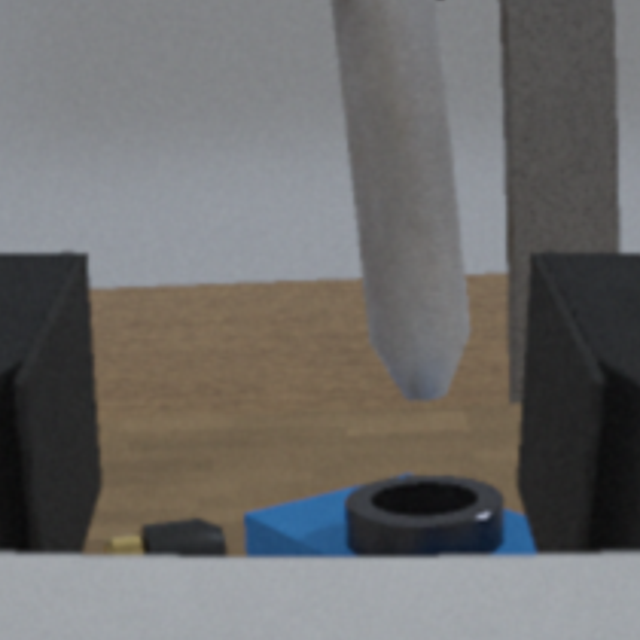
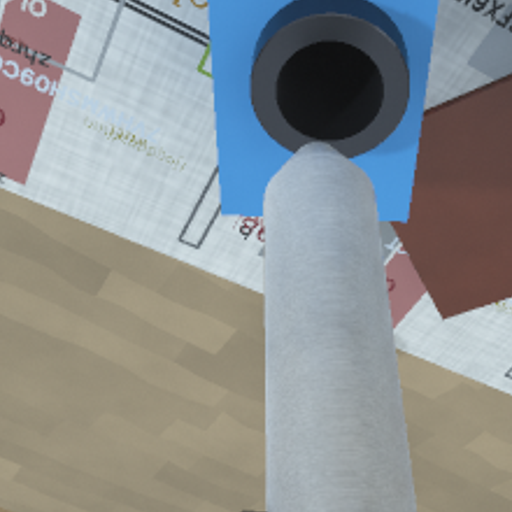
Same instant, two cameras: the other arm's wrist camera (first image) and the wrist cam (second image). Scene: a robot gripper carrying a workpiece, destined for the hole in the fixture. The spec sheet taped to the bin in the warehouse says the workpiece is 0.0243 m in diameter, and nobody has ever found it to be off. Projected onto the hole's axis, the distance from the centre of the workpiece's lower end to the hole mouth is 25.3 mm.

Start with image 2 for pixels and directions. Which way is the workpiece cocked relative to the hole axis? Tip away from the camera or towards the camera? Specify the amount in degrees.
Towards, 2°
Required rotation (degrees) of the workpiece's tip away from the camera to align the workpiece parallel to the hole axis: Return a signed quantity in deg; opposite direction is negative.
2
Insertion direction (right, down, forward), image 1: [0.04, 0.98, 0.18]
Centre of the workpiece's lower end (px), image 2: [316, 161]
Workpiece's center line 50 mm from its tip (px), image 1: [404, 189]
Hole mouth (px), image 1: [424, 498]
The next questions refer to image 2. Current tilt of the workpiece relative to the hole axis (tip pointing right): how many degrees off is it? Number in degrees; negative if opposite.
-4
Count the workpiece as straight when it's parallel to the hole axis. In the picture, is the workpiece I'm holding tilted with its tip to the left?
Yes
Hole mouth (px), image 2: [329, 93]
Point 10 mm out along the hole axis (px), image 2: [329, 116]
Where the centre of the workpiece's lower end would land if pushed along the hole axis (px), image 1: [427, 494]
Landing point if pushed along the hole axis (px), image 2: [318, 100]
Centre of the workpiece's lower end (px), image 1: [425, 395]
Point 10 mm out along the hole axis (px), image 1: [423, 459]
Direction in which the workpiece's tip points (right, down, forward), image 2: [-0.03, -0.80, 0.60]
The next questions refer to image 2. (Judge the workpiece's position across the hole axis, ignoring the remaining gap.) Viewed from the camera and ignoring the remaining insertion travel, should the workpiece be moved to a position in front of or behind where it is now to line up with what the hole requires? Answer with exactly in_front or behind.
in_front
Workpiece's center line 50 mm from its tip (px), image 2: [327, 321]
